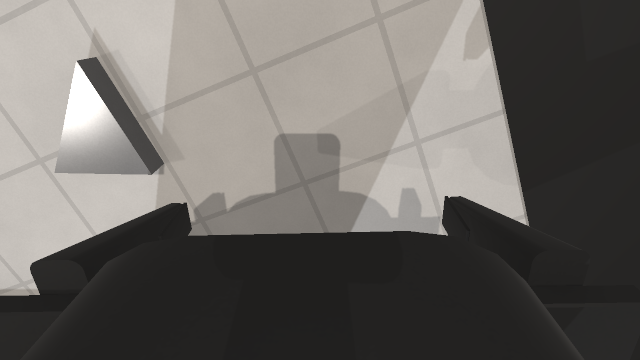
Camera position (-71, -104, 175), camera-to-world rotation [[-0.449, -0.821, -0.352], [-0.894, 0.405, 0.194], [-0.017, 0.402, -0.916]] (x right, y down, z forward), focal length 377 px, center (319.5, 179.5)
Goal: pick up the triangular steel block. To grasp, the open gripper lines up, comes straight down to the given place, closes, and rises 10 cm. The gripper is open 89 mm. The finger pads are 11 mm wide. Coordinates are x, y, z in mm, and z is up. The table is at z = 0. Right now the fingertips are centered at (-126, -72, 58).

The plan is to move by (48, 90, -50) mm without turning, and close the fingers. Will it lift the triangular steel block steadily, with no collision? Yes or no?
Yes
